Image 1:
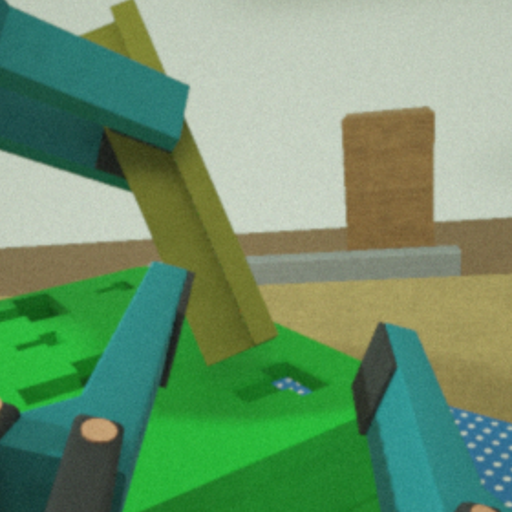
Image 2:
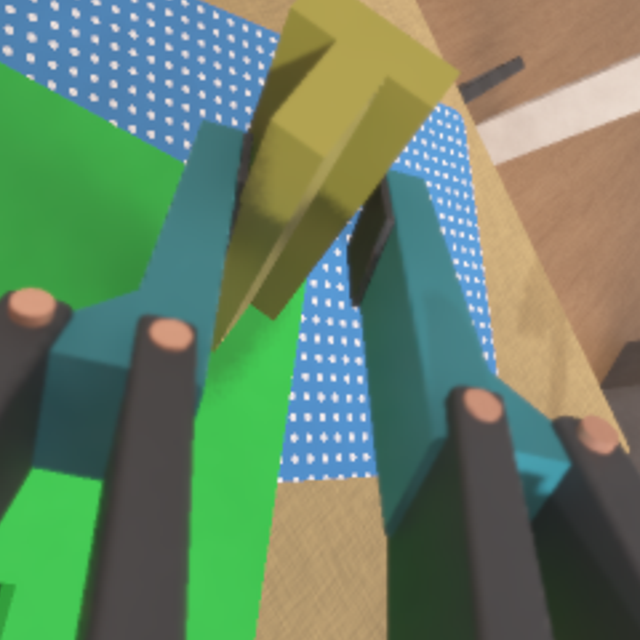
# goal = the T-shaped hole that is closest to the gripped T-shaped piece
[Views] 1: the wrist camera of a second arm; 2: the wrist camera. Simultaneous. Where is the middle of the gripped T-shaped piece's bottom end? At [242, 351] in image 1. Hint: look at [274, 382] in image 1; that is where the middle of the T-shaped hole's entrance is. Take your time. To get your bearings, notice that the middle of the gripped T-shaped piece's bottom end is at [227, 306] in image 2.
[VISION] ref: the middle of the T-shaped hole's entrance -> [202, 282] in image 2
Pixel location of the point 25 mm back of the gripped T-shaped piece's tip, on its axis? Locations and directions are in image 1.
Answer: [212, 282]

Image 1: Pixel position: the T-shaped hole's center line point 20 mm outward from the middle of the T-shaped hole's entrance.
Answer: [268, 329]

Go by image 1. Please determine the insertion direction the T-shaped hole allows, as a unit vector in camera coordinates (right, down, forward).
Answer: [0.10, 0.91, 0.41]

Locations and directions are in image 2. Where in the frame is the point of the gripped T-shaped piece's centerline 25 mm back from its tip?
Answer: [242, 278]

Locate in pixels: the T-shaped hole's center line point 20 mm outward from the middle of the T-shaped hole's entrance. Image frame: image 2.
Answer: [244, 266]

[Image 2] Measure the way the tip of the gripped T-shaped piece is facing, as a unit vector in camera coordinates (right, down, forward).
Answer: [-0.22, 0.36, 0.91]

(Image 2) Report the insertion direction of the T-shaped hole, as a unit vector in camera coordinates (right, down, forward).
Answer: [-0.67, 0.26, 0.70]

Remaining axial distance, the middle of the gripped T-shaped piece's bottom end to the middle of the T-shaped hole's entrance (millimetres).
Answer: 15.3 mm

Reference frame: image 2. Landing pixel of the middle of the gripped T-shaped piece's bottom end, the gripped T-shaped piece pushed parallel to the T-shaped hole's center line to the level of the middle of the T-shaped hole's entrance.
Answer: [195, 317]

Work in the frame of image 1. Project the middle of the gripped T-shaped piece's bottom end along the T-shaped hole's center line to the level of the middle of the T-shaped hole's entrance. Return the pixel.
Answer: [247, 392]

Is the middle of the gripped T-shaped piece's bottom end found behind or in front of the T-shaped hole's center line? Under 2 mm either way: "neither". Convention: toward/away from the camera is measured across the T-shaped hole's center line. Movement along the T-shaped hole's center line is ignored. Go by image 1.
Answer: In front

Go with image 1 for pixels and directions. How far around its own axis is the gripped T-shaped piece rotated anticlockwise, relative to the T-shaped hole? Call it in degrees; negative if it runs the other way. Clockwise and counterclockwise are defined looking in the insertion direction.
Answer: -24

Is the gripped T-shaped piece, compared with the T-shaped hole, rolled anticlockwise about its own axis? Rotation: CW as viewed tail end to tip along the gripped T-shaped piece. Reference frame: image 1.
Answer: No

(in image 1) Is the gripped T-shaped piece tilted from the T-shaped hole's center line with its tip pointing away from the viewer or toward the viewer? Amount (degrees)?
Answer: 24° toward

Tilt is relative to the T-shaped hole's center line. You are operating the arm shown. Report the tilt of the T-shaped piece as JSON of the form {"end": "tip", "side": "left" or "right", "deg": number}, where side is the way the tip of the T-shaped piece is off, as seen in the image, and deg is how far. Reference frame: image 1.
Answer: {"end": "tip", "side": "right", "deg": 17}

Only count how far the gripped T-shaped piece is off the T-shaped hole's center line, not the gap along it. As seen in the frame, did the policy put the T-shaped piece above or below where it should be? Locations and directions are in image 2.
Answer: Below

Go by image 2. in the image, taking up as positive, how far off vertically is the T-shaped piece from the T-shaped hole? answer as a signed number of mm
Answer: -8.9 mm
